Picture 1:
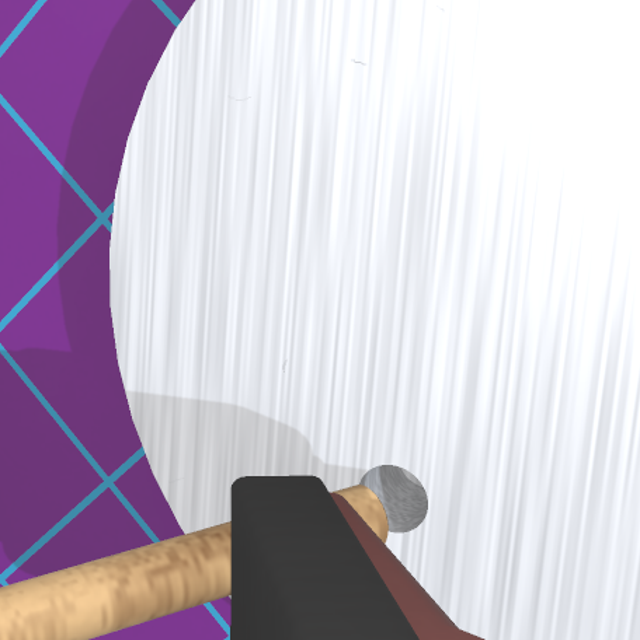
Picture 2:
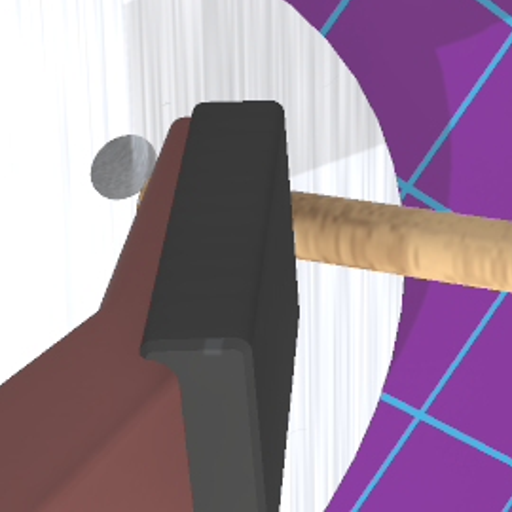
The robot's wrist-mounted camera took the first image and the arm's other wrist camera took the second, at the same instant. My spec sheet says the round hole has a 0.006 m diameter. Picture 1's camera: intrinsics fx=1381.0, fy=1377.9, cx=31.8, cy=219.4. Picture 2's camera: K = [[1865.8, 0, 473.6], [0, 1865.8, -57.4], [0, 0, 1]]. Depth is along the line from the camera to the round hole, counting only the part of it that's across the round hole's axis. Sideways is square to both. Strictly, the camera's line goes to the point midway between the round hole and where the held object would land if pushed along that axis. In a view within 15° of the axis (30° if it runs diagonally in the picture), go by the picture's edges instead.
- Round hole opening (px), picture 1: x=392, y=498
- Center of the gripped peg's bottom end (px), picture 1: x=369, y=516
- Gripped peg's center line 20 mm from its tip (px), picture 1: x=152, y=581
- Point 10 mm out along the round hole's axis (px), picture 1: x=353, y=543
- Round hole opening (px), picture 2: x=123, y=167
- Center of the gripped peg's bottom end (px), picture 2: x=152, y=203
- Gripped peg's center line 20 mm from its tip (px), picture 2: x=368, y=235
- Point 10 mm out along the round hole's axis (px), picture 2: x=171, y=217
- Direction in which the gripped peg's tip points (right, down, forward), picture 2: [-0.92, -0.07, 0.40]
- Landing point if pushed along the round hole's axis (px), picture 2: x=125, y=174
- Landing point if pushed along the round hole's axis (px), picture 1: x=392, y=491
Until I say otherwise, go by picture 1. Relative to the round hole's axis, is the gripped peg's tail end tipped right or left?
Left
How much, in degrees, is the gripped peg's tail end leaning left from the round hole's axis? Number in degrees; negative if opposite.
34
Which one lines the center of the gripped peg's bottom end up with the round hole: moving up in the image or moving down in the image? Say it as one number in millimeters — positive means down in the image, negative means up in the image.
0.7
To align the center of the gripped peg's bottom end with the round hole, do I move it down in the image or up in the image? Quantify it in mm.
0.7 mm down
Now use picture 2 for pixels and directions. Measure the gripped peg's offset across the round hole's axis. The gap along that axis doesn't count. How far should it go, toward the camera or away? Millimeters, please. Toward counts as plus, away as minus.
+0.6 mm
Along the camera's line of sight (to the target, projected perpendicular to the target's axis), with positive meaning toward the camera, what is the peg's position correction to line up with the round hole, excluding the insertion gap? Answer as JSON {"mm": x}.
{"mm": 0.6}
